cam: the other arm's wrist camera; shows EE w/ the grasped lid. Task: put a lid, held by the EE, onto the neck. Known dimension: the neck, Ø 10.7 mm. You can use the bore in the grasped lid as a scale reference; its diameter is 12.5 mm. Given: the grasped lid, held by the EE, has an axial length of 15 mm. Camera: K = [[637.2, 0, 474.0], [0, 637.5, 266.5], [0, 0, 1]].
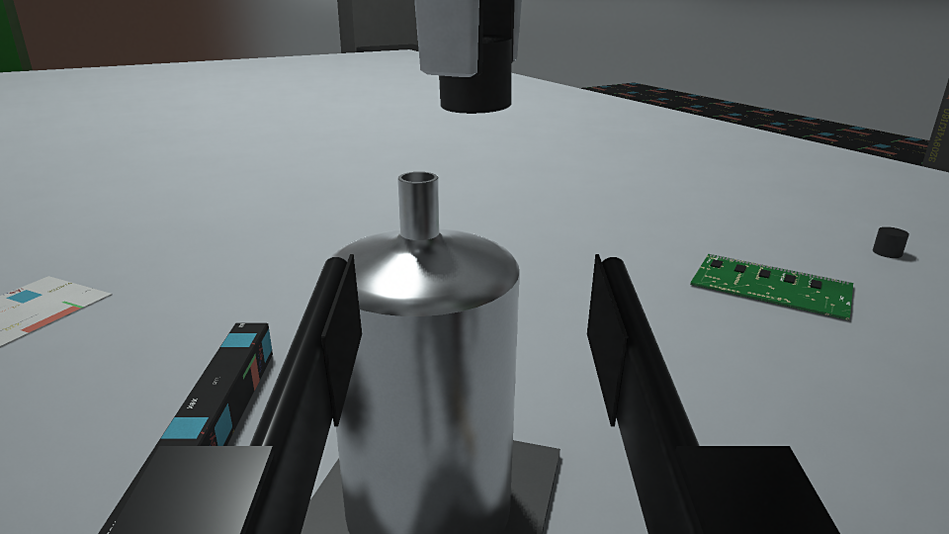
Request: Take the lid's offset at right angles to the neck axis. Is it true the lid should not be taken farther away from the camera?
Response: No
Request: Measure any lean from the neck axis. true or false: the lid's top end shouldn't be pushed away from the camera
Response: false
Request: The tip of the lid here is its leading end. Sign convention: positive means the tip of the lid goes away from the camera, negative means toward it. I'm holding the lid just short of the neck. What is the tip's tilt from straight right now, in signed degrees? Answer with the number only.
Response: 2
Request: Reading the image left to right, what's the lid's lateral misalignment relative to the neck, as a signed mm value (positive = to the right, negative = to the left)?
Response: +15 mm
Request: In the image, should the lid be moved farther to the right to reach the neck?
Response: No
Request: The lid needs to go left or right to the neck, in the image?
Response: Left
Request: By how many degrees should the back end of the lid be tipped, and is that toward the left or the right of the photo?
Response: 2°, toward the right.
